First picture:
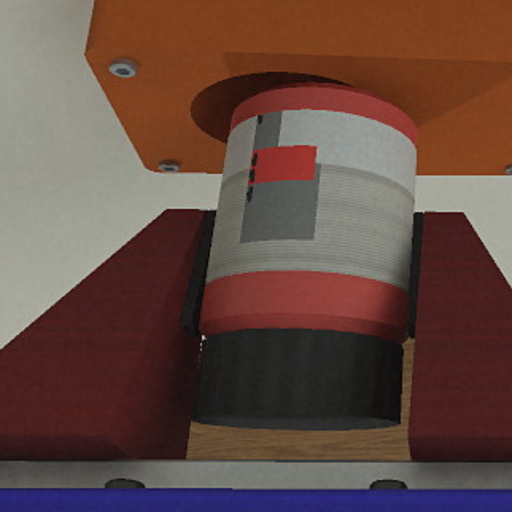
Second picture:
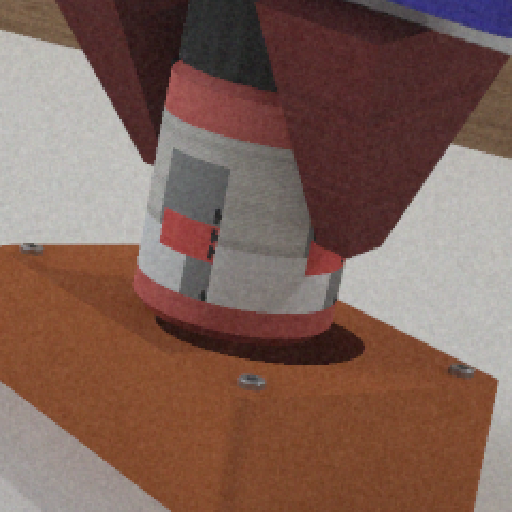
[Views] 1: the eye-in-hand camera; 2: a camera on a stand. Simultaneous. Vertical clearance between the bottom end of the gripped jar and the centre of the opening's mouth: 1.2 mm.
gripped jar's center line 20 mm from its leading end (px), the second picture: [252, 202]
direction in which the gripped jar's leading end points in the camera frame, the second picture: [-0.17, 0.93, 0.31]
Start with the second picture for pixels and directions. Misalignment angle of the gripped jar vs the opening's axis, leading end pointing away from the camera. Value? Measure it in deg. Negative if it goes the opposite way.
3
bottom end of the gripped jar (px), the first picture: [327, 121]
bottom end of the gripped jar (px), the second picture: [230, 311]
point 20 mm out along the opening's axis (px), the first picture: [284, 216]
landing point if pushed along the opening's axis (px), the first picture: [327, 115]
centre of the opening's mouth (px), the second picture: [259, 330]
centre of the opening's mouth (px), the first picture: [289, 118]
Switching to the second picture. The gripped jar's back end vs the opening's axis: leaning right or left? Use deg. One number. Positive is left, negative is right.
-2
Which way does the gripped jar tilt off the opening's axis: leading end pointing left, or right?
left
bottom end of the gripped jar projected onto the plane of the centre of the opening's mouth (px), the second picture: [229, 318]
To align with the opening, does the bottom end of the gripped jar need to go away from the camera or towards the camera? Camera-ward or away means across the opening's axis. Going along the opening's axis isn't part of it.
towards
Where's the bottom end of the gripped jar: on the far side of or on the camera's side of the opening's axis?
far side
